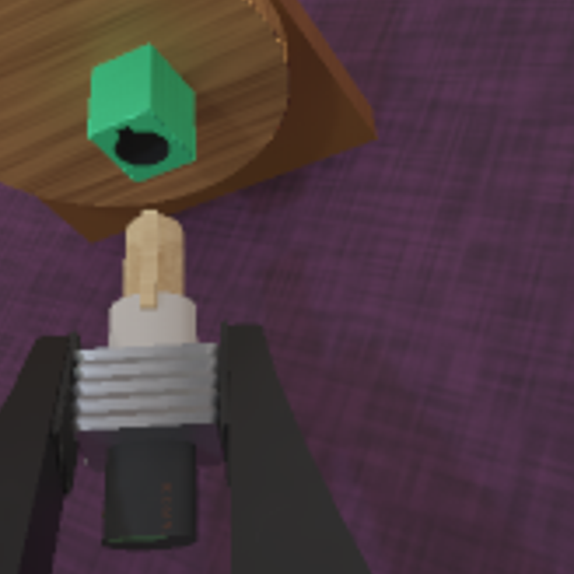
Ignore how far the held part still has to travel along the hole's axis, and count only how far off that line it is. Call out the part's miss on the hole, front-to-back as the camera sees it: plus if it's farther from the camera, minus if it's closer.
+3.9 mm

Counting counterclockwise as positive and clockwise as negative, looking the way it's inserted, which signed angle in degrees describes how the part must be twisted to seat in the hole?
25°

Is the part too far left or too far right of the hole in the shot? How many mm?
Right, 2.5 mm
